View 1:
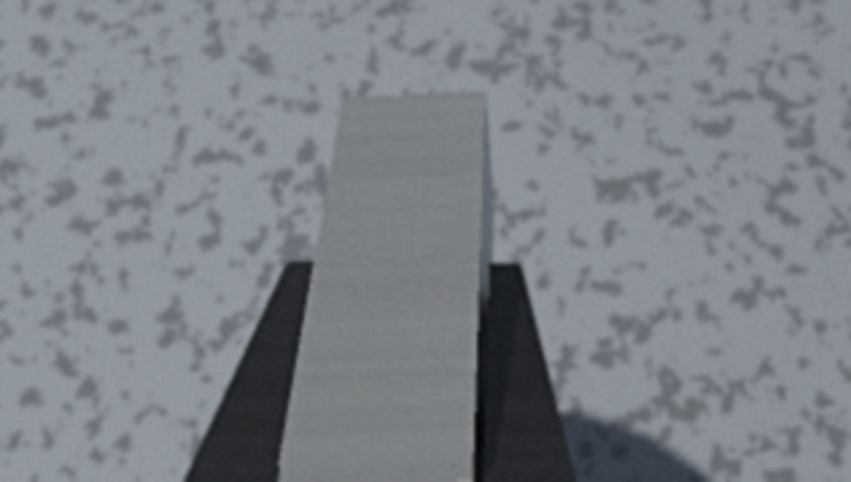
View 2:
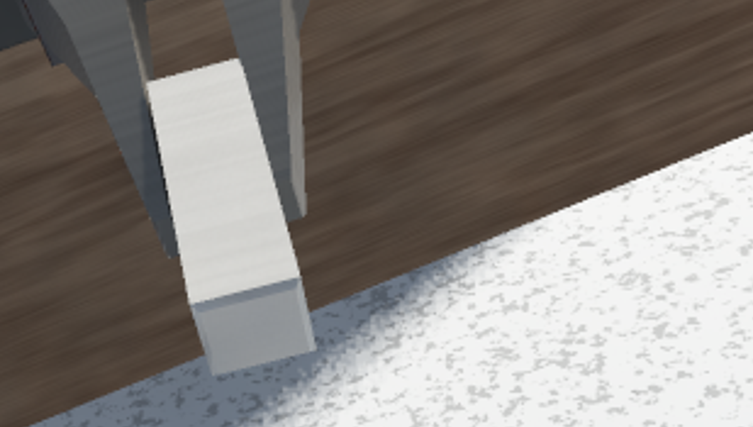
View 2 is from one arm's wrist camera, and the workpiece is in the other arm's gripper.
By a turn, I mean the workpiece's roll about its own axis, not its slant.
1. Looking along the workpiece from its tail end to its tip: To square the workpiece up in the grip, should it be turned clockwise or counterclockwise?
clockwise

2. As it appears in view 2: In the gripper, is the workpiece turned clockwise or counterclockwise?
clockwise

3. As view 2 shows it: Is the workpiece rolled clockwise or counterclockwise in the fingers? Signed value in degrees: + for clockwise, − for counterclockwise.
4

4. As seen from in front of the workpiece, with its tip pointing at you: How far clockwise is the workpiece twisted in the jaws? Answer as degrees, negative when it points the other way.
4
